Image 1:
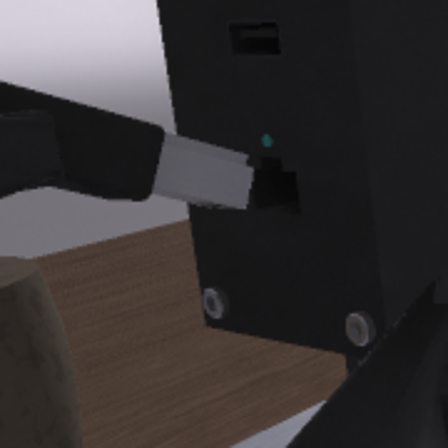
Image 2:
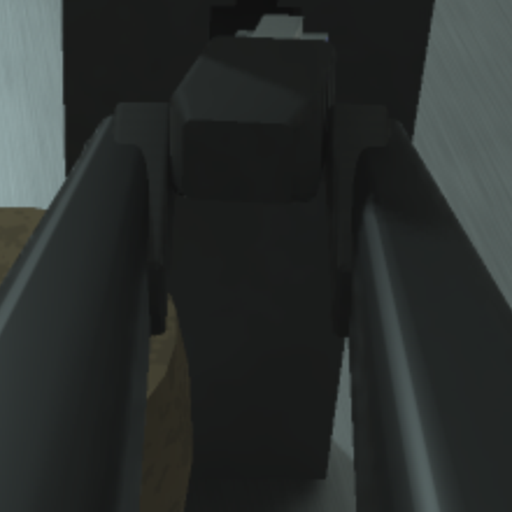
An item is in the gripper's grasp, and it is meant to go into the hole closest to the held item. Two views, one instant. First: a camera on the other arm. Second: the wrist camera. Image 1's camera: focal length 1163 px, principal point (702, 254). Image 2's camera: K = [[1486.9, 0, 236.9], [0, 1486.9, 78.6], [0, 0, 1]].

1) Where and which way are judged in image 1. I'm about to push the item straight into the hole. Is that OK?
Not yet. Swing the item's tail end 25° toward the bottom of the picture and 7° toward the viewer, pivoting on its leading end. Twist it 3° clockwise, as seen from its tail end. Shift the item 1.7 mm toward the bottom of the picture and 3.4 mm away from the viewer. Then guide it straight in.
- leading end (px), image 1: (234, 188)
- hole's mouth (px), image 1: (275, 191)
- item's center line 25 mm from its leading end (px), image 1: (68, 147)
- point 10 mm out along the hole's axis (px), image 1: (222, 202)
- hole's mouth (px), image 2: (254, 28)
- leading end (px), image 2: (282, 57)
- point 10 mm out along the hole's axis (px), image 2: (258, 72)
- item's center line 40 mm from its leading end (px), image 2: (247, 139)
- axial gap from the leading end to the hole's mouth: 9.6 mm
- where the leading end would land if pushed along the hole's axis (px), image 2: (278, 14)
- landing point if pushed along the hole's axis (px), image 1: (284, 178)
